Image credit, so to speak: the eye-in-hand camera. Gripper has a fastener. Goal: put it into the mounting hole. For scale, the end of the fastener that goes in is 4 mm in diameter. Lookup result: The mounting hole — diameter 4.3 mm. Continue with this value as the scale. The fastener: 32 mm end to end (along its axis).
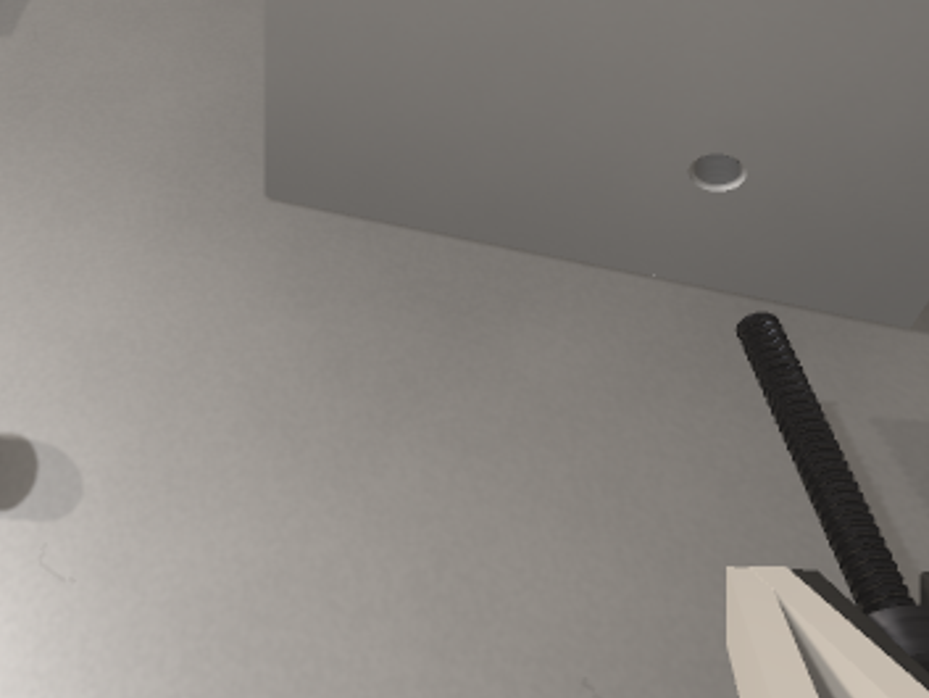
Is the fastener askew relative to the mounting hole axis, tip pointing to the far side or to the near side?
far side
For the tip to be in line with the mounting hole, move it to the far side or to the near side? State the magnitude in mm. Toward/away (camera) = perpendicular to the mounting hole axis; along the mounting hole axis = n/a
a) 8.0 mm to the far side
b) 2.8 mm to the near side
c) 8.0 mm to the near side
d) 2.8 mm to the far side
c
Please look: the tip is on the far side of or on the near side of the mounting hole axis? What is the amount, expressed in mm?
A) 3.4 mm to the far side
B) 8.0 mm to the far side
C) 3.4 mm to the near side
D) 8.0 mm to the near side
B
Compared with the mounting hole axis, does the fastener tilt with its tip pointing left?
yes
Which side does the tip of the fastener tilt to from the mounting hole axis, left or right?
left
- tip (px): [756, 324]
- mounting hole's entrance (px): [717, 172]
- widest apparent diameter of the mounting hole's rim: 48 px
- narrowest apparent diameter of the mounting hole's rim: 30 px
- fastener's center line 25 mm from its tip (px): [877, 587]
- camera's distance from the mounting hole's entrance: 11.9 cm
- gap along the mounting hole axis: 11.7 mm
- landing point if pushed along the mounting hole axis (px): [750, 227]
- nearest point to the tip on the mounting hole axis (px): [721, 268]
